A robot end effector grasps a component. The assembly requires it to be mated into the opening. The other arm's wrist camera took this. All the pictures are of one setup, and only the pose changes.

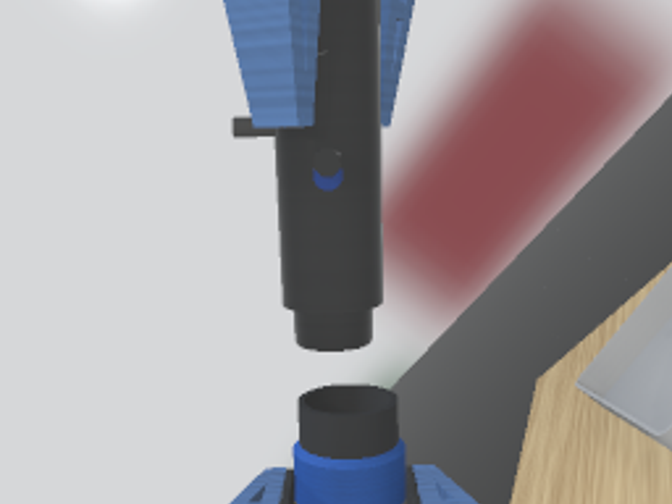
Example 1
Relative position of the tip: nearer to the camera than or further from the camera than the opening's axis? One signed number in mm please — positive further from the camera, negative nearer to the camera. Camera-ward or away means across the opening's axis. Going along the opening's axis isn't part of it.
-0.1
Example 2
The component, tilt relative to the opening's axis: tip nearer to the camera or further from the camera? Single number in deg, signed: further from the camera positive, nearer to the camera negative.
1
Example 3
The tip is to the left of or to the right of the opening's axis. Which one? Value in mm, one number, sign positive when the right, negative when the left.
-2.6
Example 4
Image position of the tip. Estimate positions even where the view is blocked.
(334, 341)
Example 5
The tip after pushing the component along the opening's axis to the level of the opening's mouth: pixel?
(335, 399)

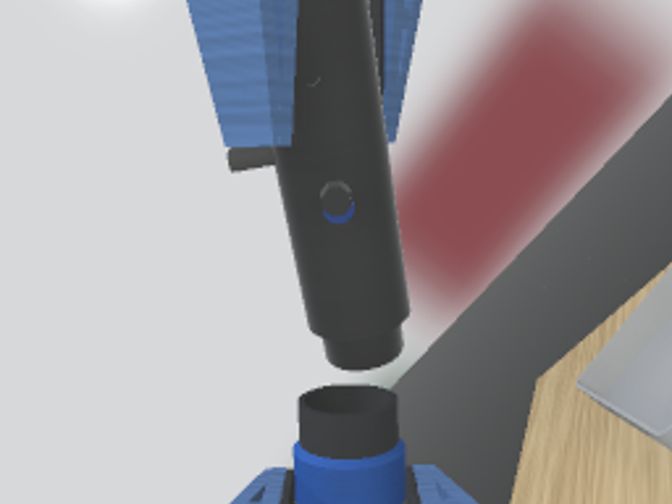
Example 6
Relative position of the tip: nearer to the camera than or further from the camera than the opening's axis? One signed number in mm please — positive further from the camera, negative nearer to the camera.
-2.1
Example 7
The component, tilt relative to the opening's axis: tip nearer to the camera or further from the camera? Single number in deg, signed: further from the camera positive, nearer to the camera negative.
14
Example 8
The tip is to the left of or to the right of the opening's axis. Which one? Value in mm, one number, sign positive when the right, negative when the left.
3.9
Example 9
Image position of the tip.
(365, 351)
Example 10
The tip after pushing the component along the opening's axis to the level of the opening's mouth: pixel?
(366, 401)

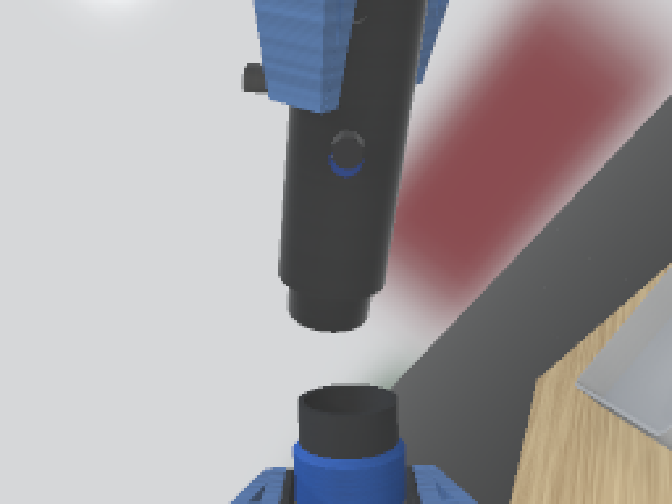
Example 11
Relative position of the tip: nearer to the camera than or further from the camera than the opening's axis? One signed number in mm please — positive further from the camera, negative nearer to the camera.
-6.0
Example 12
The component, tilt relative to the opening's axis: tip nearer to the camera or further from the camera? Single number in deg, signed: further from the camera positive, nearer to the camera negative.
17
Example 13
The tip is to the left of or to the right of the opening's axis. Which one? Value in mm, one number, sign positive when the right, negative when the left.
-3.6
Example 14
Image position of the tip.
(327, 312)
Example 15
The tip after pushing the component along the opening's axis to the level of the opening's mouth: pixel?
(330, 408)

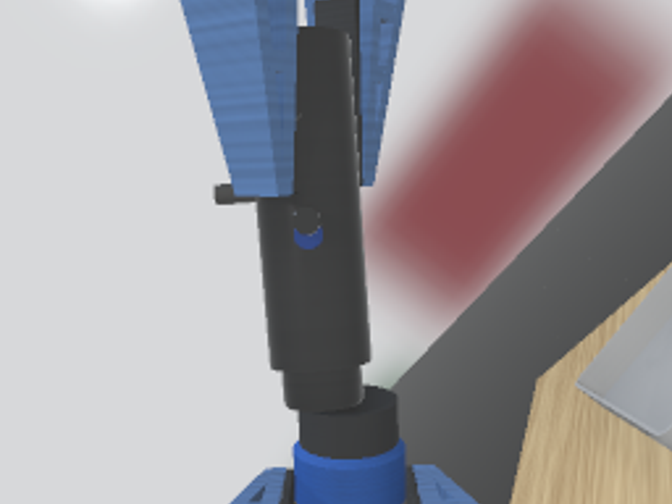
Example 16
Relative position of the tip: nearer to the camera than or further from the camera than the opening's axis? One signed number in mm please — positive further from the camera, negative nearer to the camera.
-5.6
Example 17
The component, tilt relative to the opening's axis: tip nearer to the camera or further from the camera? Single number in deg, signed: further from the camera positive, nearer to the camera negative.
-7
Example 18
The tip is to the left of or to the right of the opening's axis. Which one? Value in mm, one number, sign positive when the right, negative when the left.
-5.1
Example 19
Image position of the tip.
(324, 403)
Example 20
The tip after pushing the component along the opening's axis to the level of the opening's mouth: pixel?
(324, 408)

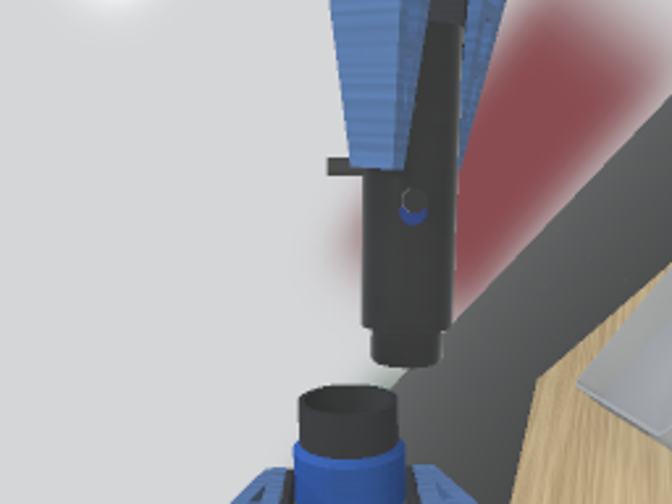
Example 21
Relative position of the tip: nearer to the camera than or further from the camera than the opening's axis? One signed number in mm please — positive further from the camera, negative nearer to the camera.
16.6
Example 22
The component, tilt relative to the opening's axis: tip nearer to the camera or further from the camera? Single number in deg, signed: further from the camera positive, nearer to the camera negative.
-1
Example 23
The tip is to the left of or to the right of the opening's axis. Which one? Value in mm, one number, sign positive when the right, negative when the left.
13.2
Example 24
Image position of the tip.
(405, 359)
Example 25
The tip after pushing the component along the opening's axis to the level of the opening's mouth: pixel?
(406, 376)

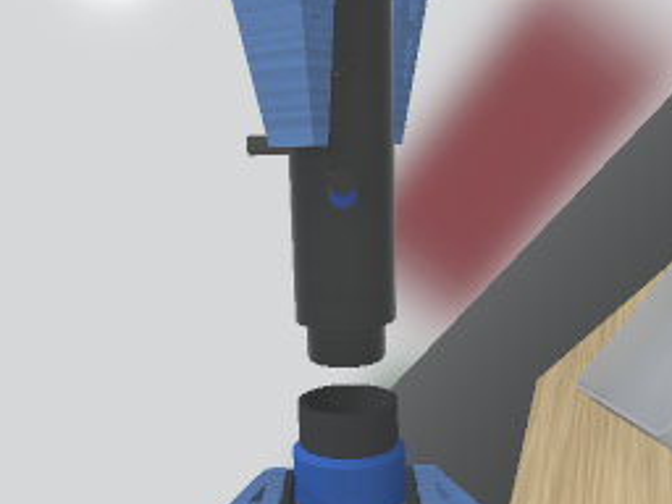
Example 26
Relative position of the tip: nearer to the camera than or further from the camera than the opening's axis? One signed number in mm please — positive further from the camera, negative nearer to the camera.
0.0
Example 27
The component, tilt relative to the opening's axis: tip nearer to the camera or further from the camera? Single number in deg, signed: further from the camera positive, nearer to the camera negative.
0
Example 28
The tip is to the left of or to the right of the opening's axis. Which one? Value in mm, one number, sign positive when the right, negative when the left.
0.0
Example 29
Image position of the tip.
(346, 357)
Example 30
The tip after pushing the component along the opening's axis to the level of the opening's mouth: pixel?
(347, 399)

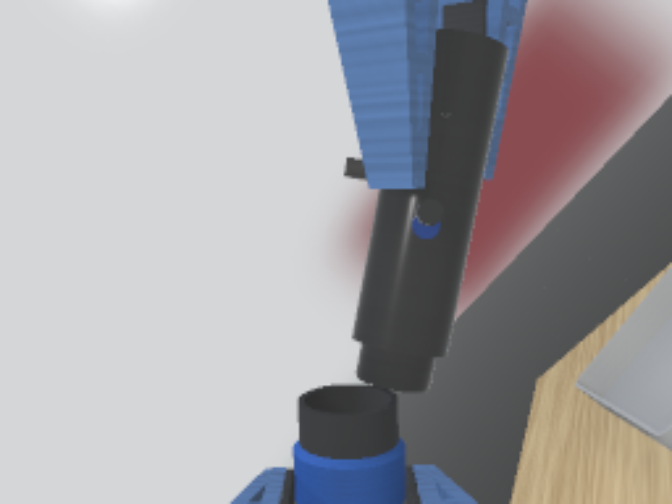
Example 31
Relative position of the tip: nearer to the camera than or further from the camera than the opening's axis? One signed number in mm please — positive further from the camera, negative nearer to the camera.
4.6
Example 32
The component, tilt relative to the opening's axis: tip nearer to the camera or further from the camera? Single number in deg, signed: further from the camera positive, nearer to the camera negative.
-7
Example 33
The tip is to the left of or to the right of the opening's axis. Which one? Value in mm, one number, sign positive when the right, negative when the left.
9.8
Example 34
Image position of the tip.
(392, 383)
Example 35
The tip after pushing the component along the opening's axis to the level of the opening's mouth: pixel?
(392, 391)

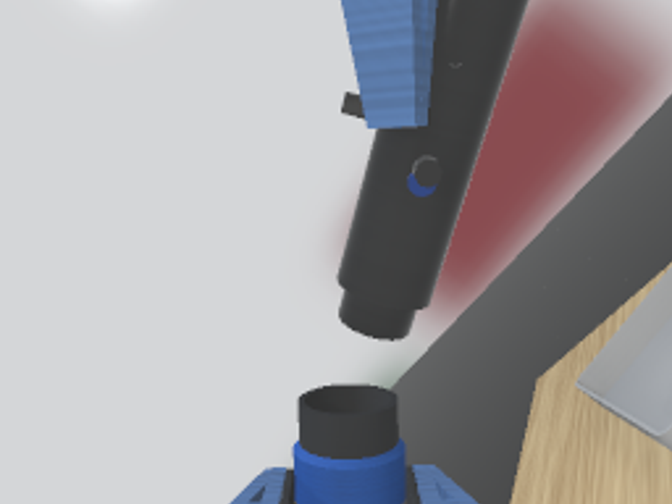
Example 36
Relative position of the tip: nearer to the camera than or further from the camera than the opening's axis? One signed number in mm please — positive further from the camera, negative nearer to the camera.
9.0
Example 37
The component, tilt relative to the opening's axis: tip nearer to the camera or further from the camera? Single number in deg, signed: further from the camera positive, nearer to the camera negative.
9
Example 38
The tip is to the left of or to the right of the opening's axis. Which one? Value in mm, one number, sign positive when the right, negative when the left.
6.0
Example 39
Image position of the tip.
(373, 324)
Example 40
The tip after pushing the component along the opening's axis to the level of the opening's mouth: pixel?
(374, 385)
